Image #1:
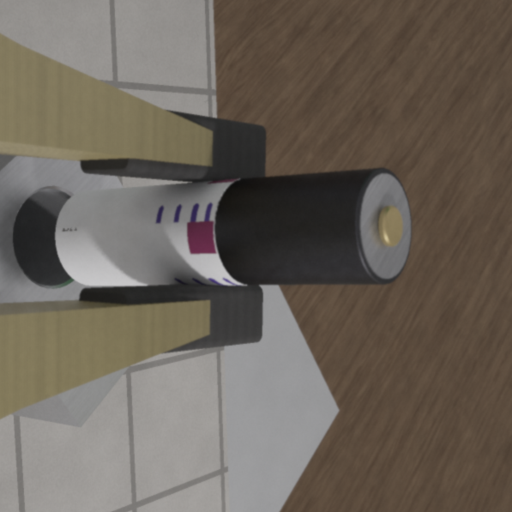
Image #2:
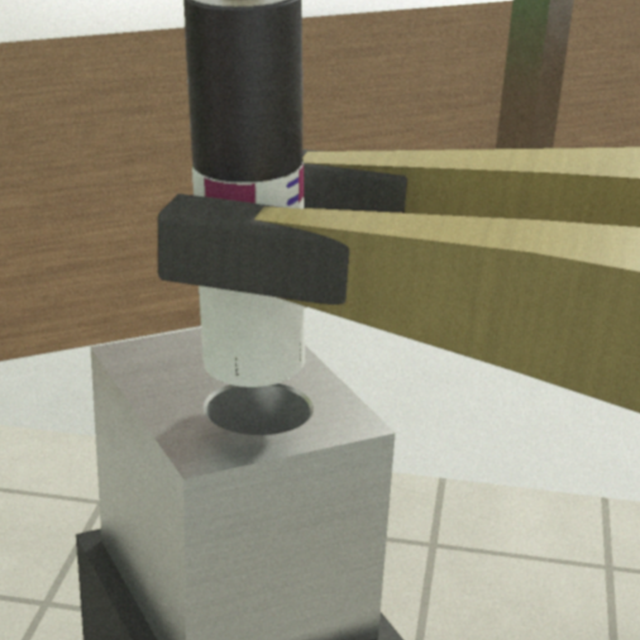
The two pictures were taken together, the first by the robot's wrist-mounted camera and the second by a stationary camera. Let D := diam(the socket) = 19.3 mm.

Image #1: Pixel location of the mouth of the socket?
(53, 237)
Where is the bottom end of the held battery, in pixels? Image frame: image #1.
(89, 238)
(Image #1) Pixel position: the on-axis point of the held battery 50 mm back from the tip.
(306, 229)
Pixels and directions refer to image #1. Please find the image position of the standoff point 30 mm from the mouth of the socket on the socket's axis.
(165, 240)
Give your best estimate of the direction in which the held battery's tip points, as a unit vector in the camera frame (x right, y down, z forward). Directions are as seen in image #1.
[-0.83, 0.00, 0.56]
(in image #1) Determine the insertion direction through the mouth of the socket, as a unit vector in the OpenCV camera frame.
[-0.81, -0.05, 0.58]
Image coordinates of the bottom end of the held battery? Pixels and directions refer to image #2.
(254, 362)
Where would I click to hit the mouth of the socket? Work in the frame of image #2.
(258, 407)
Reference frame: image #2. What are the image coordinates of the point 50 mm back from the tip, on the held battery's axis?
(245, 89)
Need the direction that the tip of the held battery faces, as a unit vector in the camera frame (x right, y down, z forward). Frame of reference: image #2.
[0.02, 0.84, 0.55]
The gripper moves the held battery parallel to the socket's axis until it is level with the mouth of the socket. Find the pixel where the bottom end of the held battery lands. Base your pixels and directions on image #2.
(253, 406)
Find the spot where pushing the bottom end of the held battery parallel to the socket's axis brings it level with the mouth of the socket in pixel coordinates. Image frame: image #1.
(57, 237)
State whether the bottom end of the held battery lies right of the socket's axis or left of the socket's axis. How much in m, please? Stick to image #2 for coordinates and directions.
Left, 0.0009 m
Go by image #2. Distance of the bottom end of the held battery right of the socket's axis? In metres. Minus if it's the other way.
-0.0009
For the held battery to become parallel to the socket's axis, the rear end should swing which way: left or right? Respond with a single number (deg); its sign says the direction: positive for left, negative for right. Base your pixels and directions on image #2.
-2
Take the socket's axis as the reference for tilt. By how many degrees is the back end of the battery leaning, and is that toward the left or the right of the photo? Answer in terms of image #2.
2°, toward the left.
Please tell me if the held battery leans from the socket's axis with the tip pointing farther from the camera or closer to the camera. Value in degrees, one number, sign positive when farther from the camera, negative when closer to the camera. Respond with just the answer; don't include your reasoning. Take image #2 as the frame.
2
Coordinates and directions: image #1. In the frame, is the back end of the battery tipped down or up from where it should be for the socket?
up
